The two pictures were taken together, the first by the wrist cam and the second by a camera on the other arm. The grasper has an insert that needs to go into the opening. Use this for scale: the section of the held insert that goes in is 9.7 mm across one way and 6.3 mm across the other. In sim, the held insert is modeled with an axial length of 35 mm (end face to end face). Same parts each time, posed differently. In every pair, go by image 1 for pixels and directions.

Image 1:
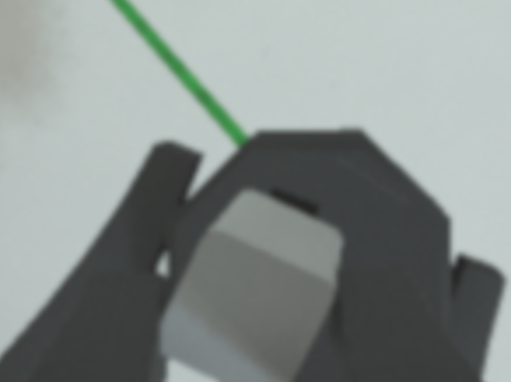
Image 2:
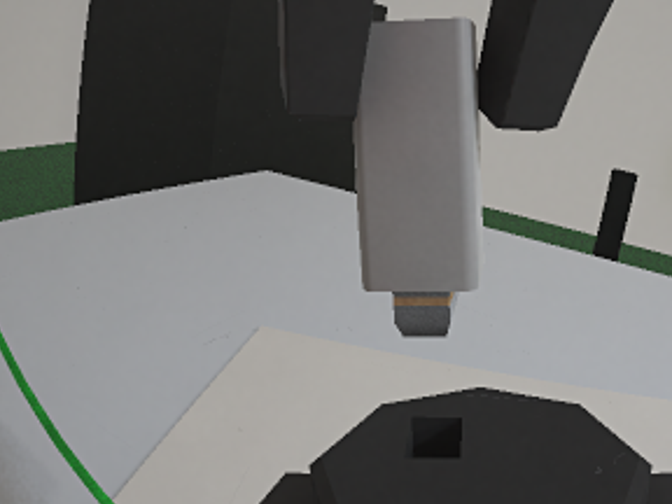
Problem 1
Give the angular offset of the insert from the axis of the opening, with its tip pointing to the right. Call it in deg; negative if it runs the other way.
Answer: 1

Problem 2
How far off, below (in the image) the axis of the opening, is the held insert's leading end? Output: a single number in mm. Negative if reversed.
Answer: -0.1
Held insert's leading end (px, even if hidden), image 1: (274, 250)

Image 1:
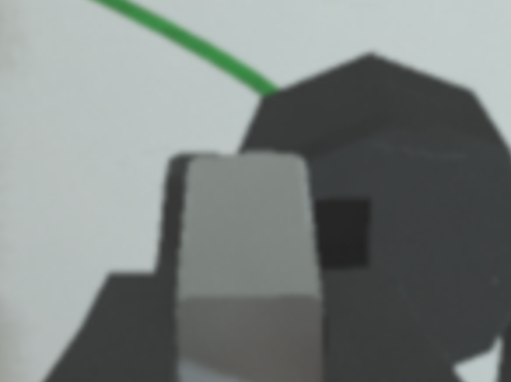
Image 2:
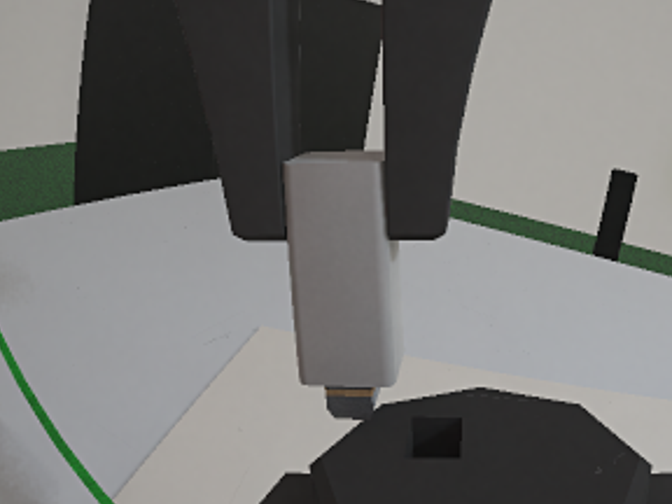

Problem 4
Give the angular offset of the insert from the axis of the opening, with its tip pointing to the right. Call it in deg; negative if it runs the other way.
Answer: 0

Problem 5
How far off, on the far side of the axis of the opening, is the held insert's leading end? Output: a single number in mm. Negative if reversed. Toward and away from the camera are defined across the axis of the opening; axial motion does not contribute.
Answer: -8.8
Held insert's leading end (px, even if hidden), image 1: (247, 183)

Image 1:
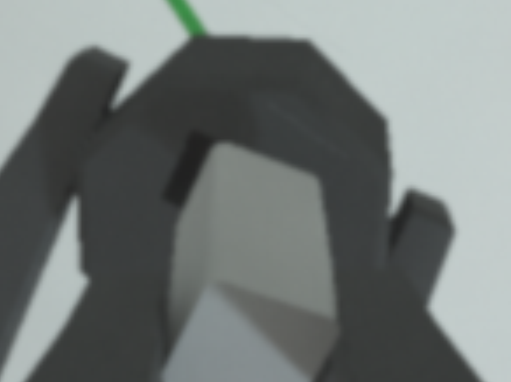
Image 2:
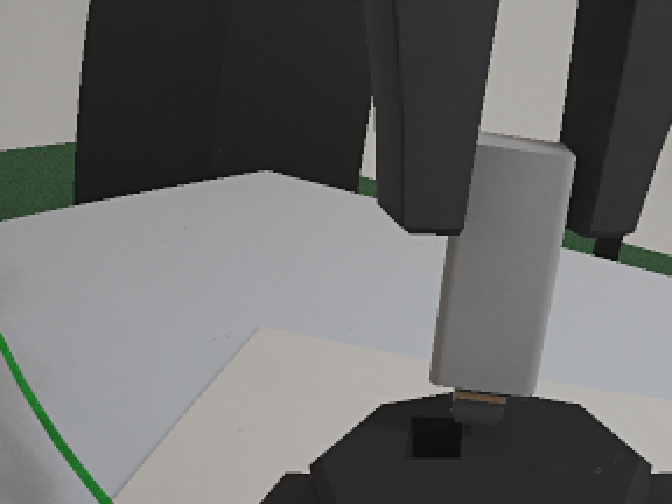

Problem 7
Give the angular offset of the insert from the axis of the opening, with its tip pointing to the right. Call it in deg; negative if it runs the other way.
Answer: -8

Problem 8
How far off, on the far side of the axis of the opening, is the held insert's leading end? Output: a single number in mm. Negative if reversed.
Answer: -2.3
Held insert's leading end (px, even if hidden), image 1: (246, 183)
